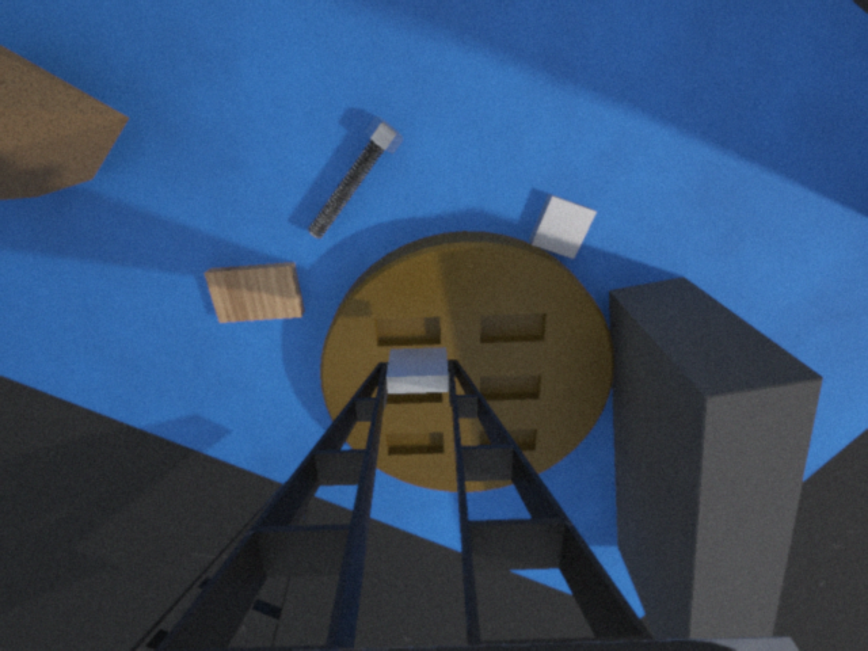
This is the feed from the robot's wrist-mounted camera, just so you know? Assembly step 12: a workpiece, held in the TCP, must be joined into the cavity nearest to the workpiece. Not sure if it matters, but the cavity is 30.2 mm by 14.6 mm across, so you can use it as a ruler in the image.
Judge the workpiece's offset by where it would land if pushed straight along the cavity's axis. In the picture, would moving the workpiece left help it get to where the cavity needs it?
Yes
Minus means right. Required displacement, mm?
5 mm
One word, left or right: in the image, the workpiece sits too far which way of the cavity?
right
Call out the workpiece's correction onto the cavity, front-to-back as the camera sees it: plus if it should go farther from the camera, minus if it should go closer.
+3 mm
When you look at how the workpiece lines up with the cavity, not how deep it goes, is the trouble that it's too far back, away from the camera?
No
